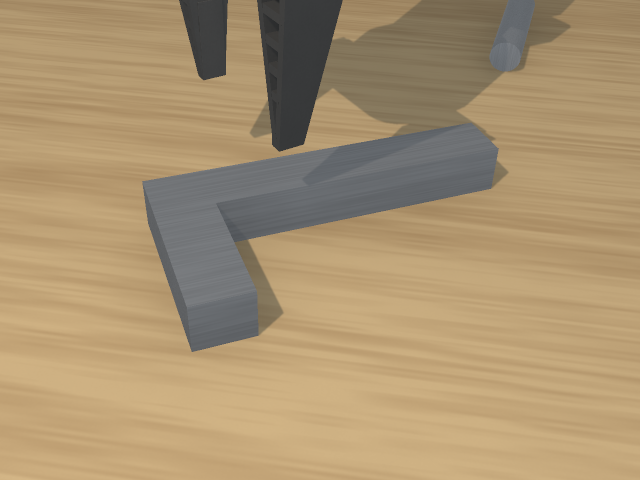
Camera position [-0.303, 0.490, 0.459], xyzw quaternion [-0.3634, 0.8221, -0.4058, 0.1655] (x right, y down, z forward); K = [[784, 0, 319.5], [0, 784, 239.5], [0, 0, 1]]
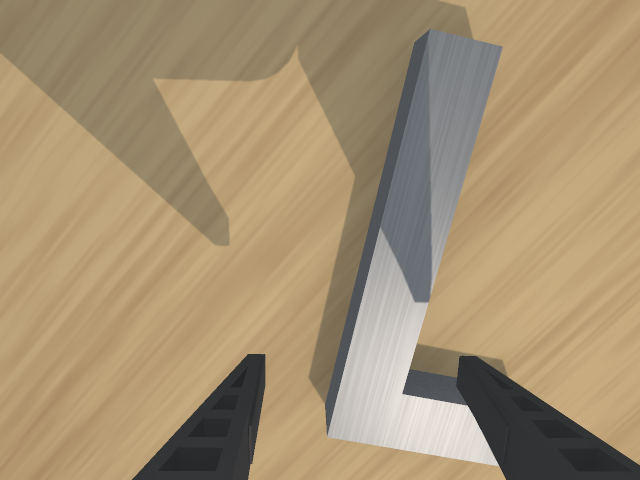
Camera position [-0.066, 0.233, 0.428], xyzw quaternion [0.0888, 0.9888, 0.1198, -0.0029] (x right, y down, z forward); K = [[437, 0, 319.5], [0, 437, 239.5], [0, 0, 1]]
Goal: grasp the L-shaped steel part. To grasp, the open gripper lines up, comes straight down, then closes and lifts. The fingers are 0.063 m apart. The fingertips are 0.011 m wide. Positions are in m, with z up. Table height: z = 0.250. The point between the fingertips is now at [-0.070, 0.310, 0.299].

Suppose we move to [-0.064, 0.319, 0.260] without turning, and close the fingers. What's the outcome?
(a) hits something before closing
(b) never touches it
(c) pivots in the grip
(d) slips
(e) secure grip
c

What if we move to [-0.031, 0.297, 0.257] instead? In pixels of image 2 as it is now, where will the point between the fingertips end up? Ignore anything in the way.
[251, 306]

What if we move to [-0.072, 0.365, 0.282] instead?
[382, 468]

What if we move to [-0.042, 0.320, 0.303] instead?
[283, 417]

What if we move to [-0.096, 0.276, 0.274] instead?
[409, 237]

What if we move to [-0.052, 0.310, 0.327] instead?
[308, 435]
